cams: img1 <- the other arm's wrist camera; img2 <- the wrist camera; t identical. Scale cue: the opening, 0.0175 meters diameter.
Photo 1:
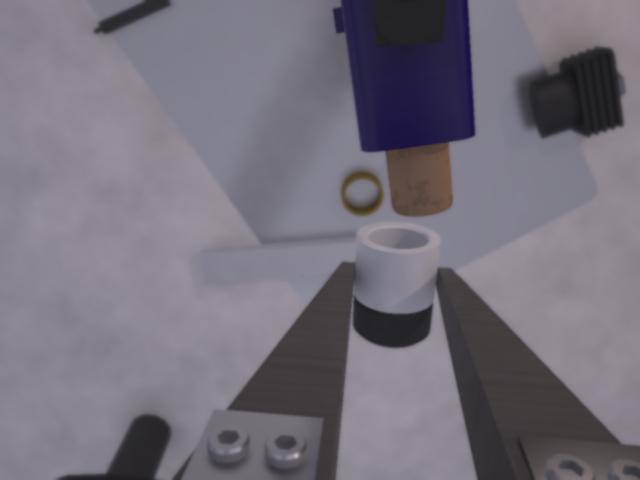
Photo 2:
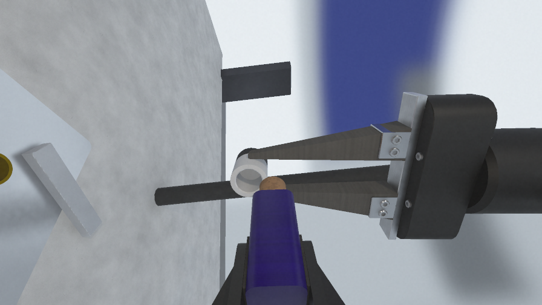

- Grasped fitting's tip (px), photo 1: [422, 206]
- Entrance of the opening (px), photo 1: [398, 236]
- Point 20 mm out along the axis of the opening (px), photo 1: [403, 170]
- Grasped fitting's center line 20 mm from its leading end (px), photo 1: [414, 129]
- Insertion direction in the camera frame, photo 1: [-0.02, 0.92, 0.38]
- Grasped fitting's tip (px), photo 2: [272, 186]
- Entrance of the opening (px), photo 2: [248, 181]
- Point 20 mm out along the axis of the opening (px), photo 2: [246, 198]
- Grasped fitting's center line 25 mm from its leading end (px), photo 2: [273, 219]
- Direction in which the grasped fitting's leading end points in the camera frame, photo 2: [-0.02, -0.54, 0.84]
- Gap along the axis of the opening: 14.9 mm
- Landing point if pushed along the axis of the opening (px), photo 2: [272, 174]
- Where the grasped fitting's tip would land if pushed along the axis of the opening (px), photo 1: [417, 259]
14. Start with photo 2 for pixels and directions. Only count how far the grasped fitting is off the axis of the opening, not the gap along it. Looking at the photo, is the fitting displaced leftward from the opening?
No
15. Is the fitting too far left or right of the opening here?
right
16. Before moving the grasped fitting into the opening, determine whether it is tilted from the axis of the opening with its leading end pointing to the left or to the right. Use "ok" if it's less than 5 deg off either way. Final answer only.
ok
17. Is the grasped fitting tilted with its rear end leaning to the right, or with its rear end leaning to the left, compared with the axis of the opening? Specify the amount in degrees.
Right, 1 deg
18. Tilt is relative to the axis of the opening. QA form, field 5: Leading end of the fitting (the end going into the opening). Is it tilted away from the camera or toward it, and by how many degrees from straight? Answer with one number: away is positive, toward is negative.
-10°
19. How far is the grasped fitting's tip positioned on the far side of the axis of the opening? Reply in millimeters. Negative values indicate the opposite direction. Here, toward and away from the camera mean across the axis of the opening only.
-6.2
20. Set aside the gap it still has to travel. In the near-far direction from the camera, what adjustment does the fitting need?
Move it farther from the camera.
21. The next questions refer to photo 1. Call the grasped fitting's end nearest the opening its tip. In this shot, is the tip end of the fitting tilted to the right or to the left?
It's tilted to the right.
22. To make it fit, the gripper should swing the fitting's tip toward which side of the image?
Left
